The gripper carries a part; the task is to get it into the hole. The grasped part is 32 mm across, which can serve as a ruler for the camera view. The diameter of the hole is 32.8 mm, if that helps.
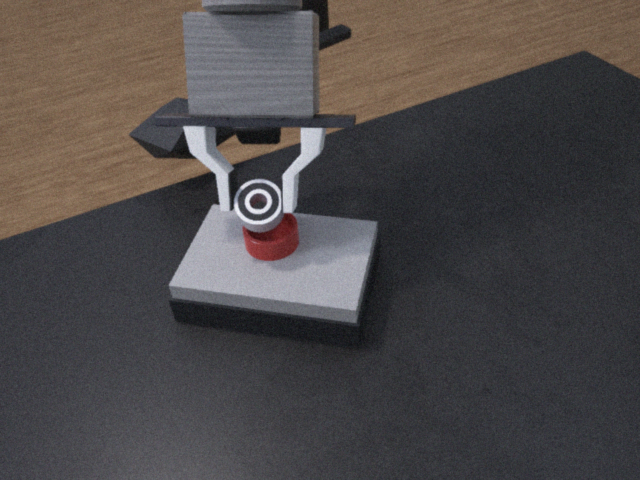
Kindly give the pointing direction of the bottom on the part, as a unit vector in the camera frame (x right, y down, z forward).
[0.02, 0.32, 0.95]
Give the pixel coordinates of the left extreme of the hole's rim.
(246, 229)
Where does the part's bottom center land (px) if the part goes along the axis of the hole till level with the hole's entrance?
(263, 229)
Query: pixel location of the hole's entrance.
(269, 225)
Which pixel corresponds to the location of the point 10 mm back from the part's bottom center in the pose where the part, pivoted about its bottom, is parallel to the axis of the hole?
(259, 198)
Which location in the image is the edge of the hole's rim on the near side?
(272, 241)
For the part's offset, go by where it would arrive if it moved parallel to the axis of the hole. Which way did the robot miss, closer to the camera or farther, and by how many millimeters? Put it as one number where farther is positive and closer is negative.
-3.6 mm
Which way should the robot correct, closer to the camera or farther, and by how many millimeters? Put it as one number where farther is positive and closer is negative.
+3.6 mm
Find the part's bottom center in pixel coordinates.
(260, 209)
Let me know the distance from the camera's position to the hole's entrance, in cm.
43.4 cm
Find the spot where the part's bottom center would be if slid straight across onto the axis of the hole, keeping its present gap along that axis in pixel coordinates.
(267, 205)
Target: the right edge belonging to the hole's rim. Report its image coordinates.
(293, 222)
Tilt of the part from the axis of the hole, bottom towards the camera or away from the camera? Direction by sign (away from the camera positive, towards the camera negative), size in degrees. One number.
29
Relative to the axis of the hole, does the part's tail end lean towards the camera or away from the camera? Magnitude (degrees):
Towards, 29°
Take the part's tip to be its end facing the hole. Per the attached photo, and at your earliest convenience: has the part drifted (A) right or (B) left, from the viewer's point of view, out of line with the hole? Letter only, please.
B
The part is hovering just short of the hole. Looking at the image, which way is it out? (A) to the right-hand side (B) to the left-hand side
B
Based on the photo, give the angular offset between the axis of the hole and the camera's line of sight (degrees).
49°
